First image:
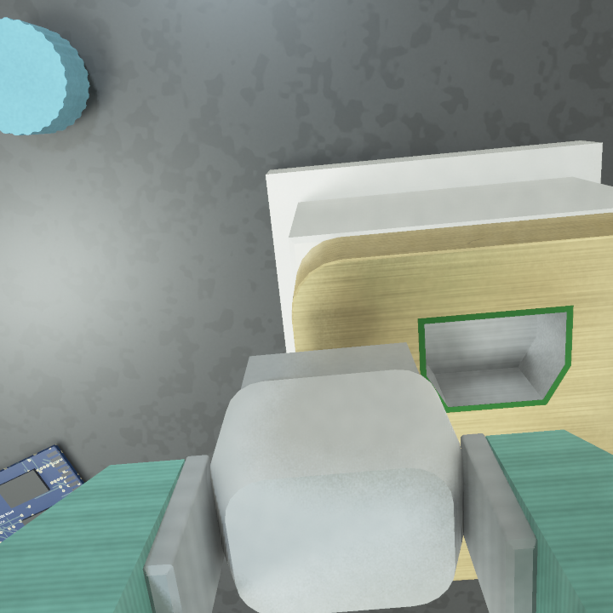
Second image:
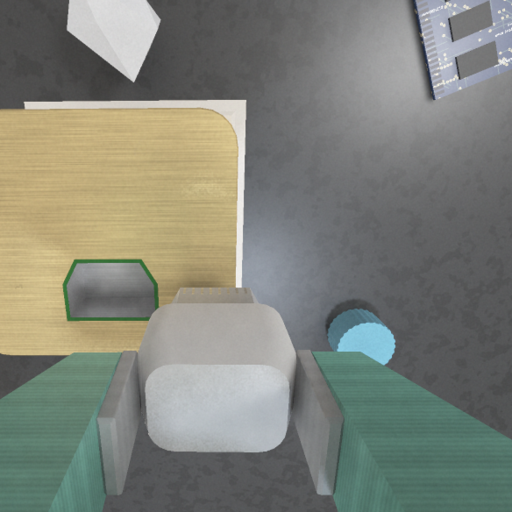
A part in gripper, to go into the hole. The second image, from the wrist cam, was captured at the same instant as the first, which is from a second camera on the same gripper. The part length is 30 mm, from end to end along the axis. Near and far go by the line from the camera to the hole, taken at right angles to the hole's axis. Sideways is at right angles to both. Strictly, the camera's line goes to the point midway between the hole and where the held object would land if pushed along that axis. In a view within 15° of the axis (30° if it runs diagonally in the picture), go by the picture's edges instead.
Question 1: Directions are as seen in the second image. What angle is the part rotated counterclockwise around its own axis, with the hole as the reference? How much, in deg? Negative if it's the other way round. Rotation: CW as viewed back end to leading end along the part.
0.0

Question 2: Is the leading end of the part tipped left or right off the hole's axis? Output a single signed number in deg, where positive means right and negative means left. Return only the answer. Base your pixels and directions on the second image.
0.8

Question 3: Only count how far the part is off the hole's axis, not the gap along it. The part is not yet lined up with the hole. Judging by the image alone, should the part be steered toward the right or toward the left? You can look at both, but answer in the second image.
Toward the left

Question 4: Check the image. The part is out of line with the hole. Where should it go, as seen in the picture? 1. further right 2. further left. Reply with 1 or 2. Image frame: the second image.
2
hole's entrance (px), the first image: (495, 361)
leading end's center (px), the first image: (332, 395)
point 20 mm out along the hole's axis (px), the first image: (539, 424)
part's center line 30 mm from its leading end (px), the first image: (341, 542)
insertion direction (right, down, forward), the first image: [0.01, -0.31, 0.95]
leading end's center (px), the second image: (214, 316)
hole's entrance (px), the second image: (110, 290)
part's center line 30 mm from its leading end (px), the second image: (216, 408)
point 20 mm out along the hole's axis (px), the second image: (86, 328)
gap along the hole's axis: 11 mm
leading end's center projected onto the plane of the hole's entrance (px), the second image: (213, 297)
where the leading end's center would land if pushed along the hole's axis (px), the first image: (331, 364)
